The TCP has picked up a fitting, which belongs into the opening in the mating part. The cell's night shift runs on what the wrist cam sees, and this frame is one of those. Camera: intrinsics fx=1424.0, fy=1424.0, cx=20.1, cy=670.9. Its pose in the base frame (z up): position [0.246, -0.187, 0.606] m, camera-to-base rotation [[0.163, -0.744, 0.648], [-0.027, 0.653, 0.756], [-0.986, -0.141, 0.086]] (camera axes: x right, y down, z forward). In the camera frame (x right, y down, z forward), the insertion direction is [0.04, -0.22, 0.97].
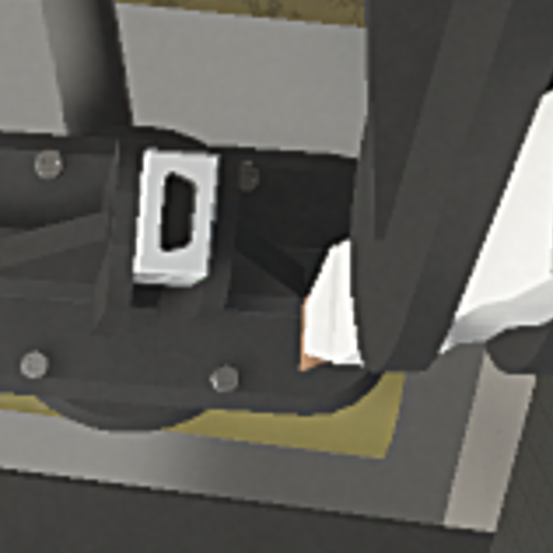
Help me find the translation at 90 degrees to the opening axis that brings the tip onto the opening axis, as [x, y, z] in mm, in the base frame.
[5.7, -9.3, 13.1]
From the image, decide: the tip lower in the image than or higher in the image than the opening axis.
lower
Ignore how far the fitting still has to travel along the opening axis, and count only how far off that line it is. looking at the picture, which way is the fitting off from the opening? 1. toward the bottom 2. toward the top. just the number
1
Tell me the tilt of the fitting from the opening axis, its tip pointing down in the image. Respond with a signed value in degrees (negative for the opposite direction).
+5
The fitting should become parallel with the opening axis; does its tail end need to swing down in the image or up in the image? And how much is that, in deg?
5° down
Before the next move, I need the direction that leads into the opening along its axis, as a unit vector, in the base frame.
[0.80, 0.59, 0.07]
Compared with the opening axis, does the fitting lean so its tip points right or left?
left
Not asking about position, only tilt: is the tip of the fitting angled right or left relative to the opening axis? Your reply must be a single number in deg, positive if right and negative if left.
-2
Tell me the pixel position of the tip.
(312, 334)
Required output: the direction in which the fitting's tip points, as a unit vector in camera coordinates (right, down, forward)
[0.01, -0.14, 0.99]
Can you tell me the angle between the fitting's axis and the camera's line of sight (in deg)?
12
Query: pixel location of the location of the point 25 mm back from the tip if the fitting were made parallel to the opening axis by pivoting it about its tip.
(364, 331)
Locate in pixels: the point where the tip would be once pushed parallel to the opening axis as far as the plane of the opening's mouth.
(288, 336)
